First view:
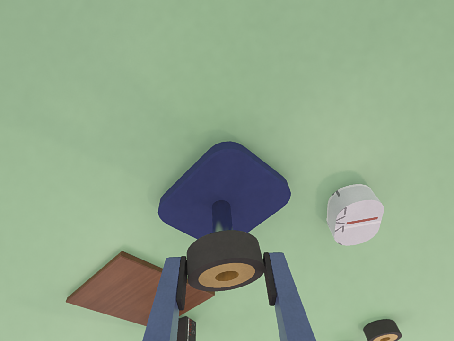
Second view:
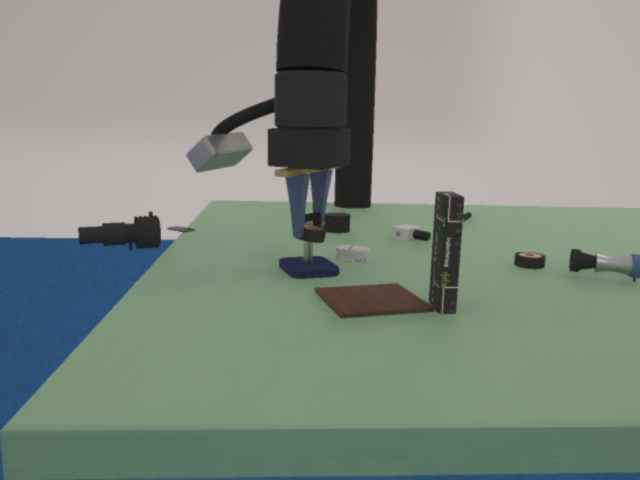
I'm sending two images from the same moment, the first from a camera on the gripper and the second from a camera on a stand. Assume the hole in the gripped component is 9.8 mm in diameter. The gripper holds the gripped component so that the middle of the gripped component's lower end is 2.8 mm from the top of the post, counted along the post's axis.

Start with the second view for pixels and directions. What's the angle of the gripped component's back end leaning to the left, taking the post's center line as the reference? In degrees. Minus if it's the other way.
-10
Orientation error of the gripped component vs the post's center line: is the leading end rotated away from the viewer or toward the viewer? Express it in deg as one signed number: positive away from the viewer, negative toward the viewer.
0
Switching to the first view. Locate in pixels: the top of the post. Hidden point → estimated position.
x=223, y=242
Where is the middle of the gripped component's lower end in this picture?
x=222, y=248
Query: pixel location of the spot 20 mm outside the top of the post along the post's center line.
x=226, y=285
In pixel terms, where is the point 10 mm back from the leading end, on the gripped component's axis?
x=226, y=270
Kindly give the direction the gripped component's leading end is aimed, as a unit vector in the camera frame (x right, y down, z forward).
[-0.15, -0.71, 0.69]
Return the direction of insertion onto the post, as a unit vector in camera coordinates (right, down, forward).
[-0.07, -0.61, 0.79]
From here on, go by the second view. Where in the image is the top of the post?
x=308, y=241
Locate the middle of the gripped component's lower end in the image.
x=308, y=238
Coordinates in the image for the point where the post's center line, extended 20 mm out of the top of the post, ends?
x=308, y=221
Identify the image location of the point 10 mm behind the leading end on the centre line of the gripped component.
x=310, y=229
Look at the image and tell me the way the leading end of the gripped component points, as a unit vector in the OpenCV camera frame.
[-0.19, 0.96, 0.18]
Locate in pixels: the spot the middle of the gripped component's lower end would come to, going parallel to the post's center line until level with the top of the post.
x=308, y=241
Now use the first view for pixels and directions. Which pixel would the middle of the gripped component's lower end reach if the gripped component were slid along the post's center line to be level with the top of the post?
x=222, y=243
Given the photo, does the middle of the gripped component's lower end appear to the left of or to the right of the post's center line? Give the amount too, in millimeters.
0.5 mm left
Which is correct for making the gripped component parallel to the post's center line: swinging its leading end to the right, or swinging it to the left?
Right
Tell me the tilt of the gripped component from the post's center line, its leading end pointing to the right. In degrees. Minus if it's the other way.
-5
